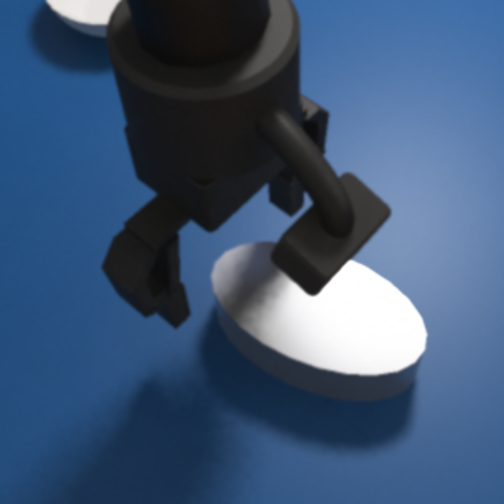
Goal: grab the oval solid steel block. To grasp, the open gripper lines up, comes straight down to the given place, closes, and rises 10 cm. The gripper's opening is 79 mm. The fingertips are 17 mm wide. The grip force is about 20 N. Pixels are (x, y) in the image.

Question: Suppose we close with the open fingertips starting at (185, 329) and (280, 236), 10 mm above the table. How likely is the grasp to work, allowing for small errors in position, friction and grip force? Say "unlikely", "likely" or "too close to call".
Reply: unlikely
